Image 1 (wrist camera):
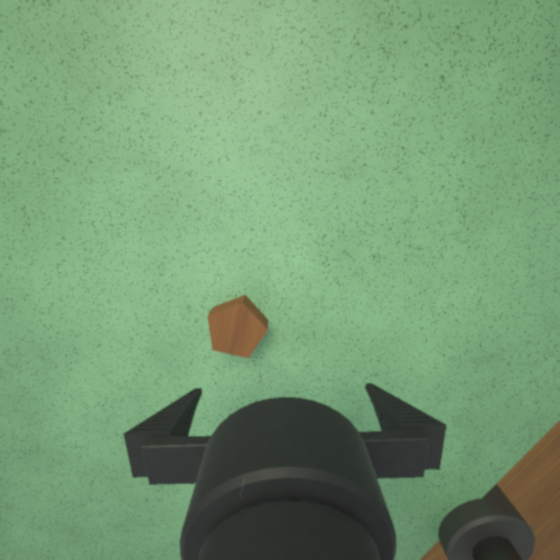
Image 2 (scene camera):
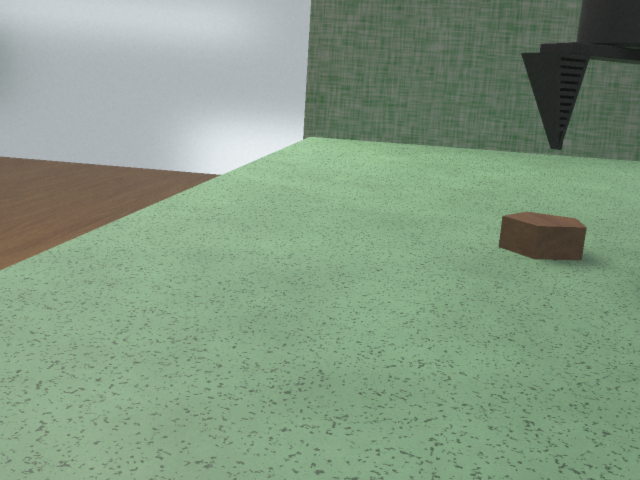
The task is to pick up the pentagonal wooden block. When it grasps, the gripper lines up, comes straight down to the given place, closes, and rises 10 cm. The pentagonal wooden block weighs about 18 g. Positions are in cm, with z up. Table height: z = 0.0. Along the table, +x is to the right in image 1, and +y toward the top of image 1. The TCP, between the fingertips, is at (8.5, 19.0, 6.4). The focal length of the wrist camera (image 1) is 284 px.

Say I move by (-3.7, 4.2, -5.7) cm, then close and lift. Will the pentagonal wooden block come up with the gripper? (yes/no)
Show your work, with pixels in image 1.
Open fingertips: (171, 301) and (303, 297)
Their height above the table: 0.7 cm
Way in: clear.
The fingers overlap it by 1.3 cm from their tips.
They meet a corner or a slope.
That's too steep for friction to hold.
Answer: no
